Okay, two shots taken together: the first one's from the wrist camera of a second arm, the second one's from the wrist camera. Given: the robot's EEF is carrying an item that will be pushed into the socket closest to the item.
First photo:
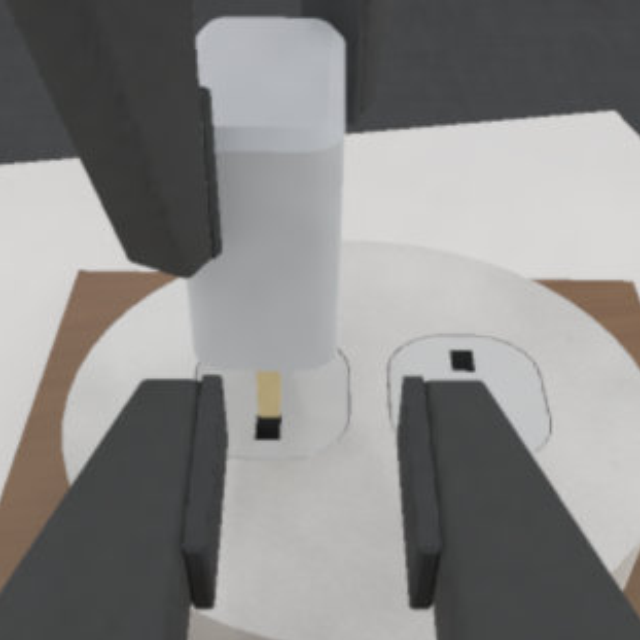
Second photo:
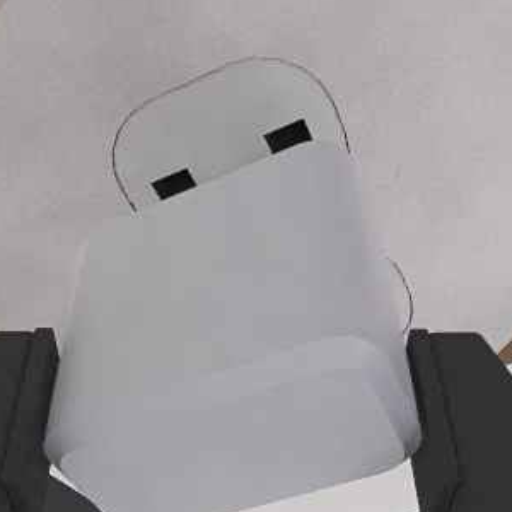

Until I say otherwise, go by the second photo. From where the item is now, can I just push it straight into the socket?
Yes. It's lined up and straight, so guide it straight in.
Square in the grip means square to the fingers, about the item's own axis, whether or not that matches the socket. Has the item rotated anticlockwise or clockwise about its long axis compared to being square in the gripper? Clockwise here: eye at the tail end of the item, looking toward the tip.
Anticlockwise
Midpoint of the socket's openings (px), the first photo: x=271, y=390
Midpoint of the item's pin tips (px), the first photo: x=272, y=370
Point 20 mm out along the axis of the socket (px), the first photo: x=268, y=310
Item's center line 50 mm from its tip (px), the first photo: x=265, y=131
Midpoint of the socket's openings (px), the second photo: x=230, y=163
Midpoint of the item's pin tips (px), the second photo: x=232, y=182
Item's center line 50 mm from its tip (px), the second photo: x=231, y=399
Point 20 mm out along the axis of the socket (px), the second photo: x=230, y=233
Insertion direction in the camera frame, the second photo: [0.00, -0.76, 0.65]
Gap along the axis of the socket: 5.3 mm
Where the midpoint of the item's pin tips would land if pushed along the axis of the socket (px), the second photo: x=232, y=165
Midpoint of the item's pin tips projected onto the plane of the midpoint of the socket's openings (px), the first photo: x=273, y=390
